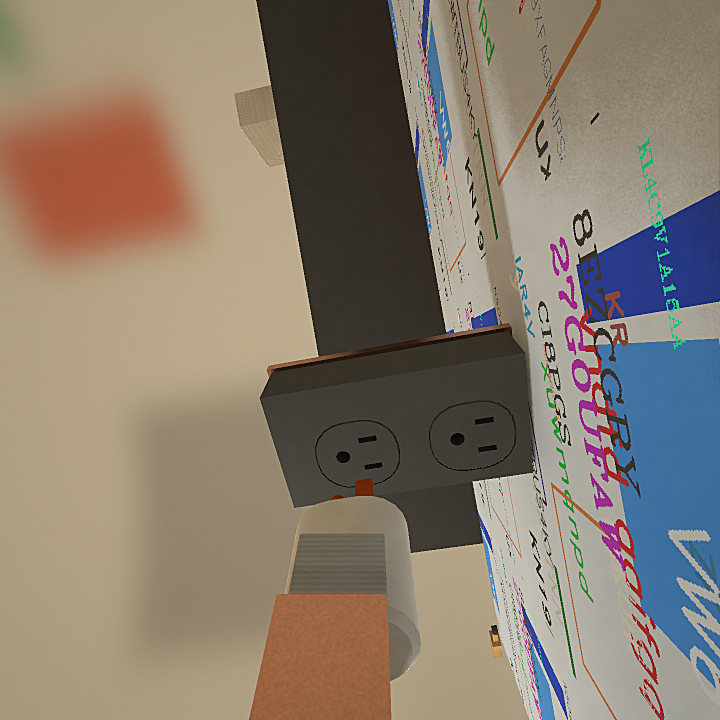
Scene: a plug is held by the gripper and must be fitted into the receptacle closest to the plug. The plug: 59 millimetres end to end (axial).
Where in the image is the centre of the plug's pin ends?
[353, 496]

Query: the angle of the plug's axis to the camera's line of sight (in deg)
40°

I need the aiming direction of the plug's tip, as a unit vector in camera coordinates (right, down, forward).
[0.01, -0.39, 0.92]

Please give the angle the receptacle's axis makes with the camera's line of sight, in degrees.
34°

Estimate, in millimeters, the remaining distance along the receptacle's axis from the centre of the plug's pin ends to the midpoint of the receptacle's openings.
18.4 mm

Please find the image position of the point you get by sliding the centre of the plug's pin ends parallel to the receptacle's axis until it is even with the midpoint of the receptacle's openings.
[355, 466]

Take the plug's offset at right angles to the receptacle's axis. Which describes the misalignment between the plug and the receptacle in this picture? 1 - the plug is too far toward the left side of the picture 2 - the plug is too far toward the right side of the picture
1

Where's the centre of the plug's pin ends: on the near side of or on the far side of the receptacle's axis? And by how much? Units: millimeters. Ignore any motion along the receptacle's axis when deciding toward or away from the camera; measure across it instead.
Far side, 5.4 mm

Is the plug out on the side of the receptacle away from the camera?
Yes

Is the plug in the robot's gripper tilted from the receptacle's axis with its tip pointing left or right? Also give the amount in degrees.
0°
